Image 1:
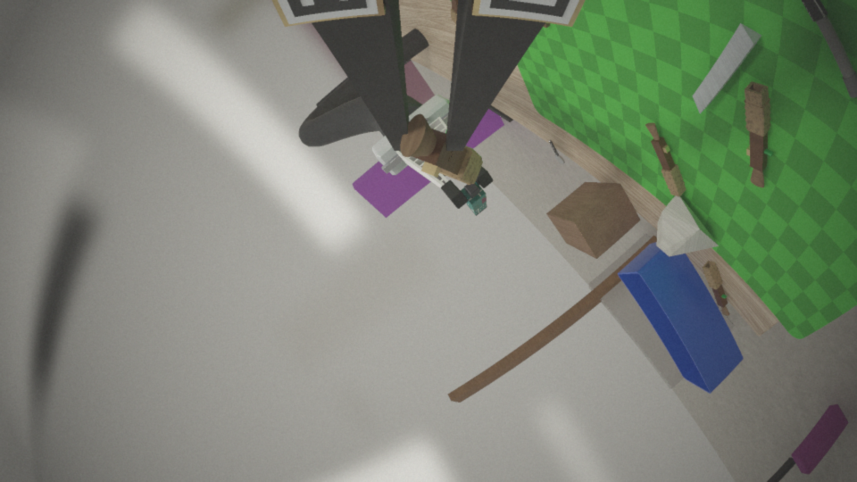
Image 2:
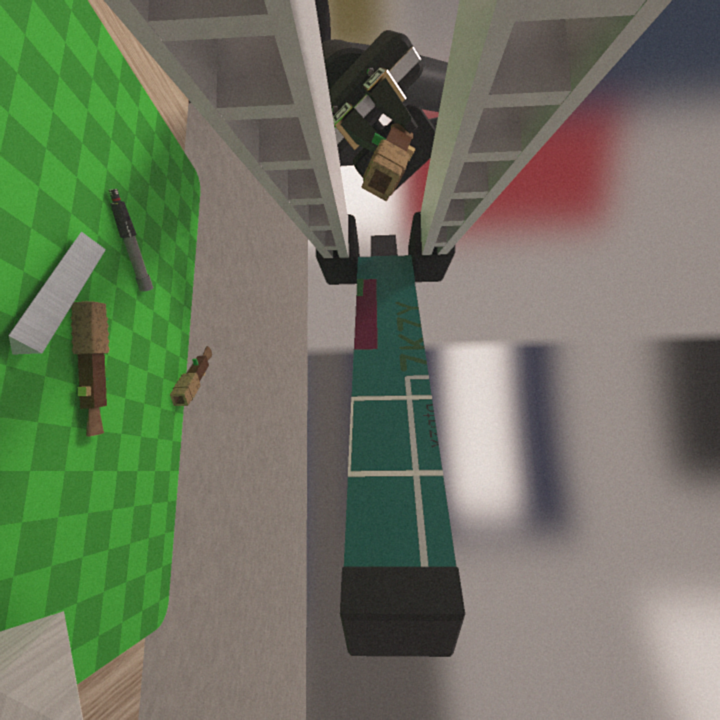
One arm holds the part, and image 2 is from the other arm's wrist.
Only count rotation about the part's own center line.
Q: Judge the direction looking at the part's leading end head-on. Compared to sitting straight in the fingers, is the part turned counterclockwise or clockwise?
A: counterclockwise

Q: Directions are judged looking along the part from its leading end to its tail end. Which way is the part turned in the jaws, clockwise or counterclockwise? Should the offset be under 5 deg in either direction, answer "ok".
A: counterclockwise

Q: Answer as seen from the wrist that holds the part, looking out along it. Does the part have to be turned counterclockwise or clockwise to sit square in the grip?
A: counterclockwise

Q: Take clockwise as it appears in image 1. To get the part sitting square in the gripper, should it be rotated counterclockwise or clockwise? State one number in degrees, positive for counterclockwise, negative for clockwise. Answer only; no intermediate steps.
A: 22.6
